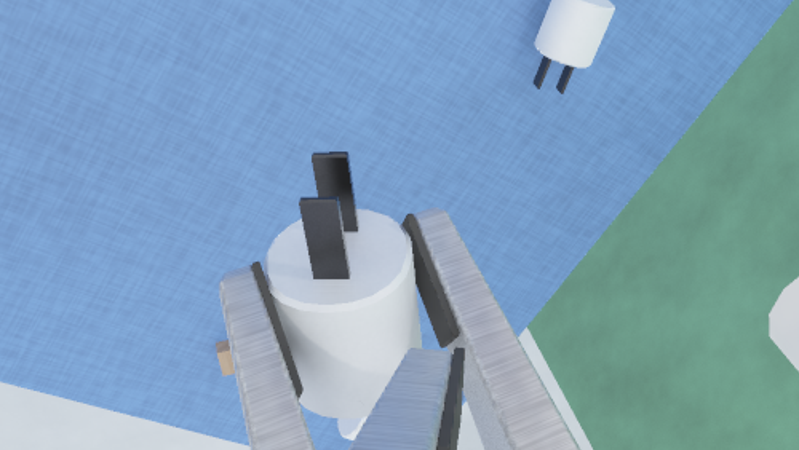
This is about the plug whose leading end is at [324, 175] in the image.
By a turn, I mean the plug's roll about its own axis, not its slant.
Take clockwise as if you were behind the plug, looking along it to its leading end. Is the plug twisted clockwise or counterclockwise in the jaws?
counterclockwise
